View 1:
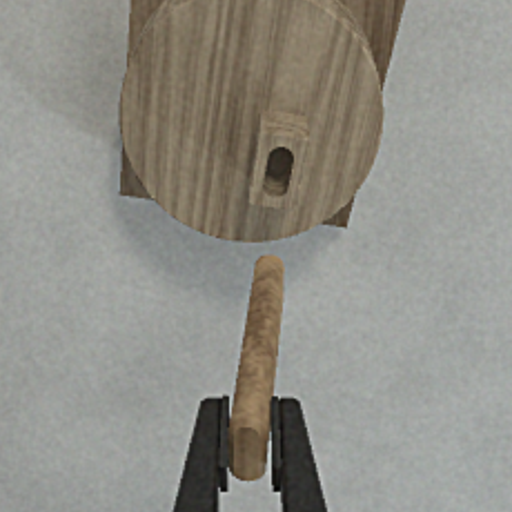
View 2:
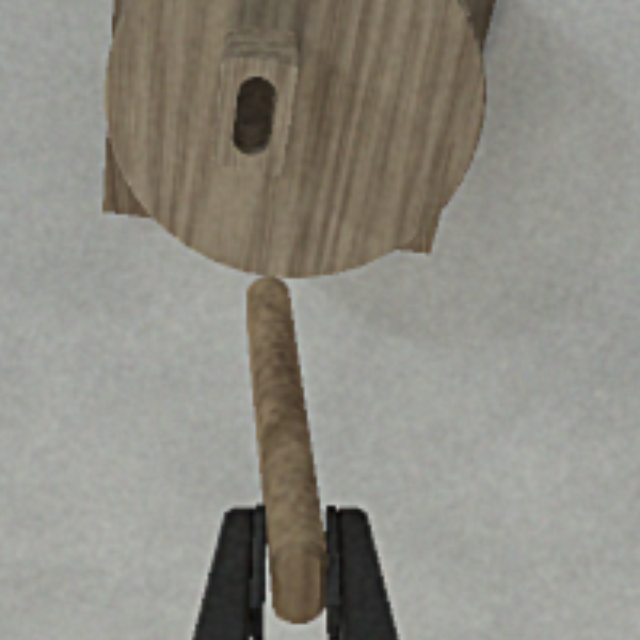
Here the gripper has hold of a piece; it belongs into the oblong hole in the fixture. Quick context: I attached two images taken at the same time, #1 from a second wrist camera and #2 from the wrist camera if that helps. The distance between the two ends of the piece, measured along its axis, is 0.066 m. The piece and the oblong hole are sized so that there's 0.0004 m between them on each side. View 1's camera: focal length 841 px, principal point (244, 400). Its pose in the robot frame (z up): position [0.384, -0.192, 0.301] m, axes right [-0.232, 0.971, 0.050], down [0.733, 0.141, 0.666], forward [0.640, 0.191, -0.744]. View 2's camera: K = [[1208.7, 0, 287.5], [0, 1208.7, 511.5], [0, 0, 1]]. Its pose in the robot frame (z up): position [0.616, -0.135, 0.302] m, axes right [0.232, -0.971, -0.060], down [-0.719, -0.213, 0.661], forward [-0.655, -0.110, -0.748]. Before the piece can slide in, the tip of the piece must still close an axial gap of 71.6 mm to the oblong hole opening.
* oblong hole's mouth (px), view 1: (278, 172)
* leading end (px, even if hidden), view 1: (269, 281)
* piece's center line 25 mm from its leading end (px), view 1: (262, 336)
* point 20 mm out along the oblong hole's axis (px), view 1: (278, 202)
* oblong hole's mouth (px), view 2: (254, 116)
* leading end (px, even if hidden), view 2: (267, 313)
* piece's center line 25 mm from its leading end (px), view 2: (278, 401)
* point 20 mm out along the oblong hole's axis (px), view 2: (253, 158)
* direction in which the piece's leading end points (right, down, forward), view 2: [-0.08, -0.69, 0.72]
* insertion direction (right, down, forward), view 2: [-0.01, -0.67, 0.74]
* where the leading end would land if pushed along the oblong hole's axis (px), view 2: (268, 136)
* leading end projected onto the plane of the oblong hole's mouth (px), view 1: (269, 159)
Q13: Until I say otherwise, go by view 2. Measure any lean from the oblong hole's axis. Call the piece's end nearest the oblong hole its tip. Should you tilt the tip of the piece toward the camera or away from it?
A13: away
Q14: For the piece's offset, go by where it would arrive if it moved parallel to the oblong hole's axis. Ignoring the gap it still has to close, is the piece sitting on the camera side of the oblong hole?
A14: No
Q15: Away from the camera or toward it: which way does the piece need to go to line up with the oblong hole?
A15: toward
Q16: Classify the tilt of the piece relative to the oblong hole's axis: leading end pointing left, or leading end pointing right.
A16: left
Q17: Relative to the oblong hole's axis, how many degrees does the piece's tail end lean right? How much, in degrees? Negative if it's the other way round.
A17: 4
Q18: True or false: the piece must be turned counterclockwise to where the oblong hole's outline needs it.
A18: False
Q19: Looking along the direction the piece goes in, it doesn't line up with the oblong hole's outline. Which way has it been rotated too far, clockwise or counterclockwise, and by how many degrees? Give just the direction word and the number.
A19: counterclockwise 9
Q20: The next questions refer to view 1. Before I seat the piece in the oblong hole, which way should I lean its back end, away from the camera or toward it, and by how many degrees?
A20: Away from the camera, by 2 degrees.
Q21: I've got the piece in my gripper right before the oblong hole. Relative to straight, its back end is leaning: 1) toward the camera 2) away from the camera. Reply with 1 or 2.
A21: 1
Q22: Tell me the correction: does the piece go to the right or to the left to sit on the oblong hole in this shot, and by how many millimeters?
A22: To the right, 2.9 millimeters
